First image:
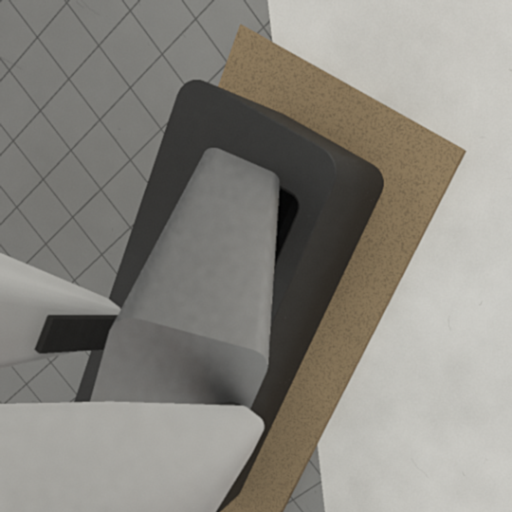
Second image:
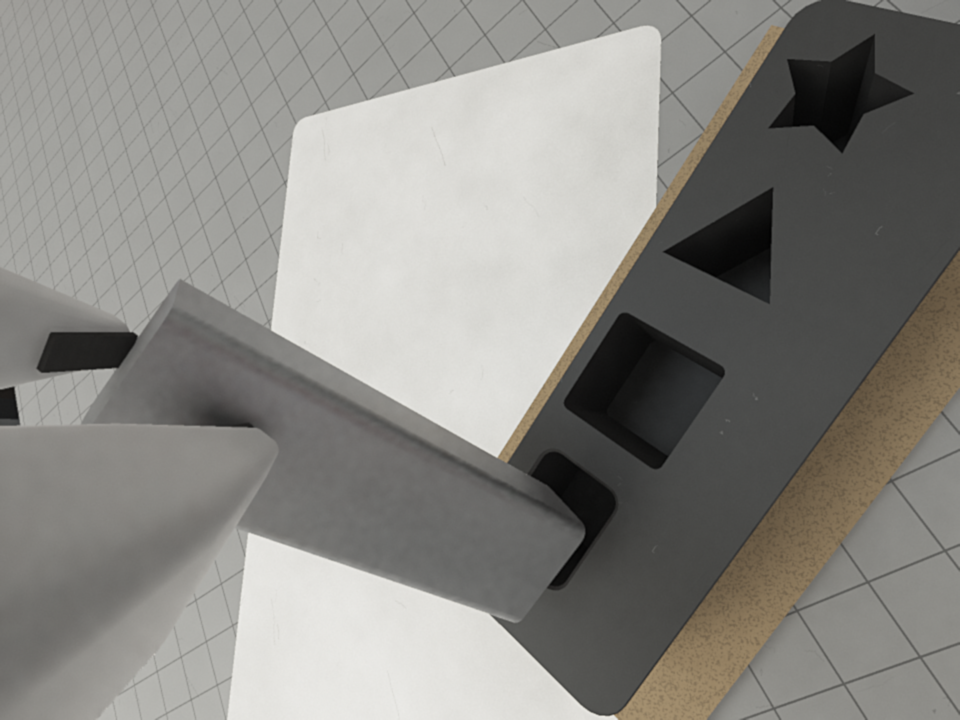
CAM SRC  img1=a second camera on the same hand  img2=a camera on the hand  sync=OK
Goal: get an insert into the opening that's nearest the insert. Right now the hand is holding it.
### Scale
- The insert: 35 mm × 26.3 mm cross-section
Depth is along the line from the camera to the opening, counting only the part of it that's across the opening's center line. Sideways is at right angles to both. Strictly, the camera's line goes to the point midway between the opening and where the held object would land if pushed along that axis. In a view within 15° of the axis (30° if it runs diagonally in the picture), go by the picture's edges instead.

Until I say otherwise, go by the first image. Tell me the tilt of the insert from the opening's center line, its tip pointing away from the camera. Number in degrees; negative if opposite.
25
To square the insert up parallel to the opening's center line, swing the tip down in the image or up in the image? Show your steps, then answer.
Tip at (230, 204)
50 mm back along its center line: (214, 260)
If it were straight, that would be at (127, 198)
The difference has a component of 61.6 px down in the image
At about 3.6 px/mm, that's 61.6 / 3.6 = 17.1 mm
Its tail end leans asin(17.1 / 50) = 20° that way, so its tip points up in the image
Final answer: Down
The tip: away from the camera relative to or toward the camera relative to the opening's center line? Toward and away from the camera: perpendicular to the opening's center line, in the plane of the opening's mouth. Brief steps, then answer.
The first image: tip at (230, 204), opening at (252, 225)
The second image: tip at (529, 549), opening at (553, 518)
Let g be the gap along the axis, d the offset away from the first image's camera, and s the offset downward in the first image
s ≈ -7.8 mm
In the first image it looks 6.9 mm out along the axis: 0.5 g + 0.87 d + 0.03 s = 6.9
In the second image it looks 9.9 mm out along the axis: 0.36 g - 0.82 d - 0.45 s = 9.9
Solving: g = 15.8 mm, d = -0.9 mm
Final answer: Toward
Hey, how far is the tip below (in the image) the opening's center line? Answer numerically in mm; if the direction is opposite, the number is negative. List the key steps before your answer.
Tip at (230, 204), opening at (252, 225)
Gap along the axis ≈ 15.7 mm
Pushed straight in, it lands at (253, 205)
Its miss has a component of 20.0 px up in the image
Scale that way ≈ 2.57 px/mm
Offset = 20.0 / 2.57 = 7.8 mm
Final answer: -7.8
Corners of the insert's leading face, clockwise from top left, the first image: (206, 143), (282, 176), (251, 257), (179, 231)
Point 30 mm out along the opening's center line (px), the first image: (206, 225)
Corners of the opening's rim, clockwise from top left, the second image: (549, 445), (621, 499), (557, 594), (491, 534)
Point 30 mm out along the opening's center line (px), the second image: (516, 531)
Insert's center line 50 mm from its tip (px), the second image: (400, 491)
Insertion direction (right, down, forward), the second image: [0.46, 0.13, 0.88]
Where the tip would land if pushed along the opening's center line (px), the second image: (547, 541)
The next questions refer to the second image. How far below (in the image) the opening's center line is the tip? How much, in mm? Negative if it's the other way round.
6.2
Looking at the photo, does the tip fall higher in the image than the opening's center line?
No
